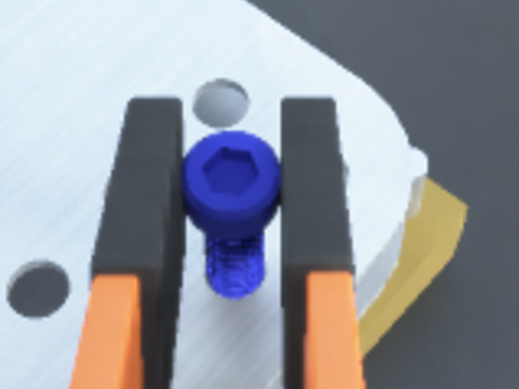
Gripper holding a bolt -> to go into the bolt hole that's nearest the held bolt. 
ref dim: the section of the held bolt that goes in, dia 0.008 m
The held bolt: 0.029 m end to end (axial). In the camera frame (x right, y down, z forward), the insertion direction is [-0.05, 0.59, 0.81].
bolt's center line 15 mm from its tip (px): [233, 223]
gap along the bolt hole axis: 2.2 mm
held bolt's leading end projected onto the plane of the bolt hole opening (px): [235, 279]
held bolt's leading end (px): [235, 272]
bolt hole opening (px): [235, 269]
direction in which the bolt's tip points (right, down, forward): [-0.05, 0.59, 0.81]
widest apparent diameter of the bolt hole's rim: 63 px
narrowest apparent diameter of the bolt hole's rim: 57 px
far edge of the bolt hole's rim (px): [233, 241]
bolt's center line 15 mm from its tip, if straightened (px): [233, 223]
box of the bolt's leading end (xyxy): [207, 247, 263, 299]
